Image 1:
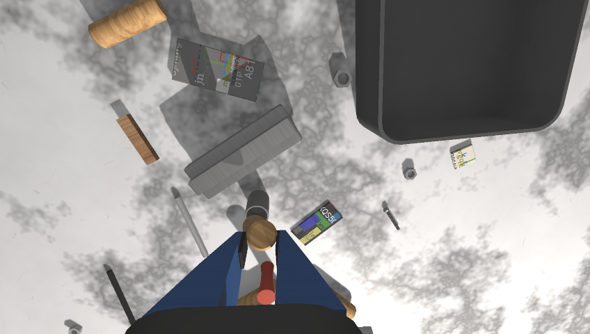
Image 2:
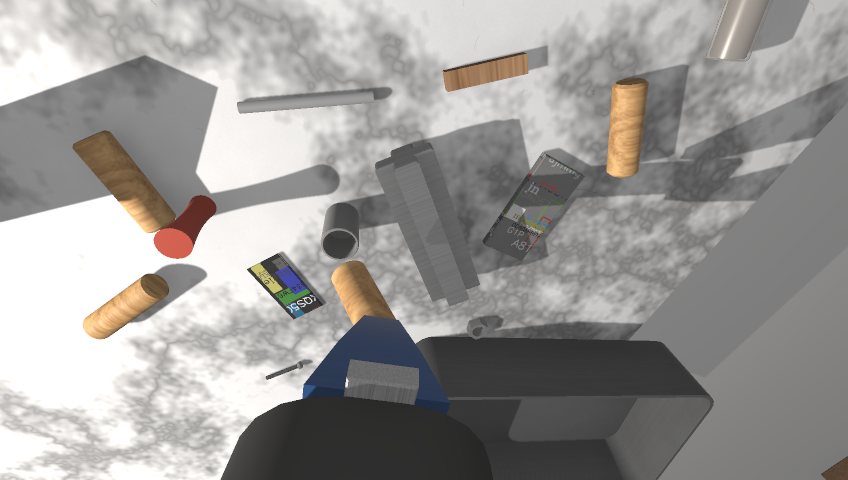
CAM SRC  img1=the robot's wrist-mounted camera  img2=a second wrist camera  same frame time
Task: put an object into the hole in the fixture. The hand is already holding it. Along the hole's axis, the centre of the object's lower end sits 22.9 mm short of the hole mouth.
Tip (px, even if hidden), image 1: (254, 226)
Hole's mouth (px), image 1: (256, 216)
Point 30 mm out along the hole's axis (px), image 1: (254, 237)
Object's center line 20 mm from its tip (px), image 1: (257, 229)
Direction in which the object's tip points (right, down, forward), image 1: [-0.23, 0.11, 0.97]
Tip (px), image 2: (347, 271)
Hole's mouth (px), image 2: (339, 244)
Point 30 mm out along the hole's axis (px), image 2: (336, 280)
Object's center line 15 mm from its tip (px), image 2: (360, 295)
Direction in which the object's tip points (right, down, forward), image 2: [-0.48, -0.65, 0.59]
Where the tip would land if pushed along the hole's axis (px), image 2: (349, 245)
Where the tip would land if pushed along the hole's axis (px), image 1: (256, 210)
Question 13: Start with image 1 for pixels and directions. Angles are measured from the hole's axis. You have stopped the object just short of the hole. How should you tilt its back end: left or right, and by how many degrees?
Left, 5.9°
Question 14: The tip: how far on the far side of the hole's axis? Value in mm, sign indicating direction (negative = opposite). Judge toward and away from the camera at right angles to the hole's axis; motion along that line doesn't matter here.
-4.6
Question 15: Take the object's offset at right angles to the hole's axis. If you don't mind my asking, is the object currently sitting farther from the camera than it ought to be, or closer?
closer
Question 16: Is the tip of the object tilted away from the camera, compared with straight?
Yes
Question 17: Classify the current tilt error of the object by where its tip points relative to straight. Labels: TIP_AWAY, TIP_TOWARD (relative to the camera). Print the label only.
TIP_AWAY
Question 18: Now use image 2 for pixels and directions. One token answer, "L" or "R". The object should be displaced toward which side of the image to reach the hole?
L
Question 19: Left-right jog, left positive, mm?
4.7 mm
